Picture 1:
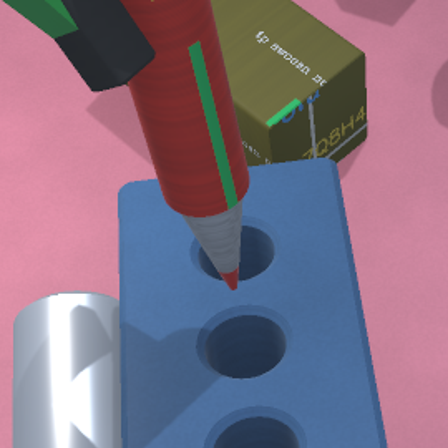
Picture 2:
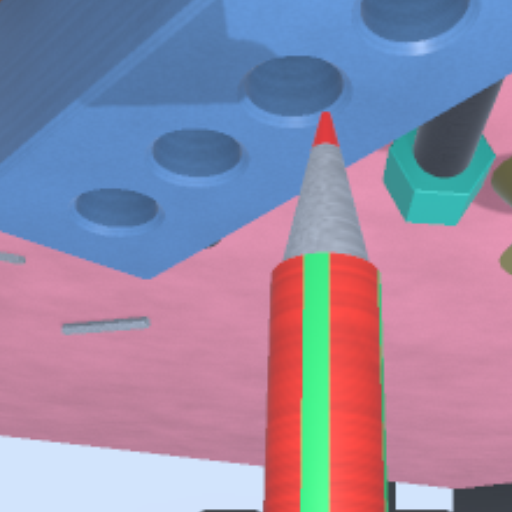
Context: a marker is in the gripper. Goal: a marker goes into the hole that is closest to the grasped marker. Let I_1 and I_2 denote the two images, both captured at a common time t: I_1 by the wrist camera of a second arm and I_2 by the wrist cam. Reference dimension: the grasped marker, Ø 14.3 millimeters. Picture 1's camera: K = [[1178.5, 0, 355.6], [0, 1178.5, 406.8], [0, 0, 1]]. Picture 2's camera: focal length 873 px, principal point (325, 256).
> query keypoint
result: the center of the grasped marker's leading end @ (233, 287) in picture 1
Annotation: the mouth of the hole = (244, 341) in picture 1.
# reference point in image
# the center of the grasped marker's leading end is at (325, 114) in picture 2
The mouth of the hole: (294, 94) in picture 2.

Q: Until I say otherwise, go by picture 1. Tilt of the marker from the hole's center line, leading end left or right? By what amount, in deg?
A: right, 3°
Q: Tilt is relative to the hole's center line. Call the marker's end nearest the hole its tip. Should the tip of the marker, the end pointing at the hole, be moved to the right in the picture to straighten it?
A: No
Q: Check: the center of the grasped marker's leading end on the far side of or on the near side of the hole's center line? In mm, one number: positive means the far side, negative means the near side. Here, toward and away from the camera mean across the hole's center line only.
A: 6.5
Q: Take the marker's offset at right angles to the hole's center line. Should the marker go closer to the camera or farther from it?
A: Closer
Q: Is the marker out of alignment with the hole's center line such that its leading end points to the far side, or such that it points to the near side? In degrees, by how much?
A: far side, 2°
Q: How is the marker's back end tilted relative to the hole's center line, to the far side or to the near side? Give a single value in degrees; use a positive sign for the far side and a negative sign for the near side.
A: -2
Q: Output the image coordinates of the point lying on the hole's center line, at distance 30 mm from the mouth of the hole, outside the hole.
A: (221, 223)
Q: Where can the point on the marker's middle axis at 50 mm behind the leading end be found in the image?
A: (174, 67)
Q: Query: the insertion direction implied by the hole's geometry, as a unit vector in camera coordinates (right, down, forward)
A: [0.05, 0.59, 0.80]
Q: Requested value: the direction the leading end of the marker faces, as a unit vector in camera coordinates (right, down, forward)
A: [0.08, 0.55, 0.83]
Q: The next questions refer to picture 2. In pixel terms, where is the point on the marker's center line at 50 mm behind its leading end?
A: (325, 460)
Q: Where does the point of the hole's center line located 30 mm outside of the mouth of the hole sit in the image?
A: (304, 269)
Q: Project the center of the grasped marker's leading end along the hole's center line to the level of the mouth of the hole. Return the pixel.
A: (322, 72)
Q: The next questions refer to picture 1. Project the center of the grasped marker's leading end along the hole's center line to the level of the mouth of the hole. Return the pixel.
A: (239, 315)
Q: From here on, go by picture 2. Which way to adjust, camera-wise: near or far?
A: Far.
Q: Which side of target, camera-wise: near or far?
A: Near.
